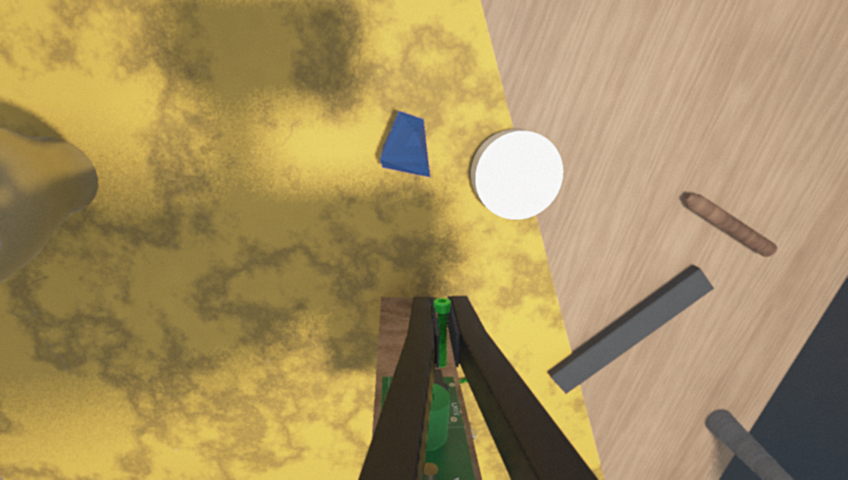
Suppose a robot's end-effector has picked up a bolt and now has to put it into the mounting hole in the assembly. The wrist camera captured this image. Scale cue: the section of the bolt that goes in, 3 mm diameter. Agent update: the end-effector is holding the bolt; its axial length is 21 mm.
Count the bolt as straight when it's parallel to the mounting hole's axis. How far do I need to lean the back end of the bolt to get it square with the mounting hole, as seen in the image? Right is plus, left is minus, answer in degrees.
3°
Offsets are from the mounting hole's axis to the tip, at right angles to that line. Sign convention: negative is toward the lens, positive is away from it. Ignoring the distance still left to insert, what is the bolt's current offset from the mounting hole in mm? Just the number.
5.2
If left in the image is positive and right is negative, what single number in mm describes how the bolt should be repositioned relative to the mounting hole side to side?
+3.4 mm
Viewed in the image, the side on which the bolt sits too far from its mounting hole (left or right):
Right
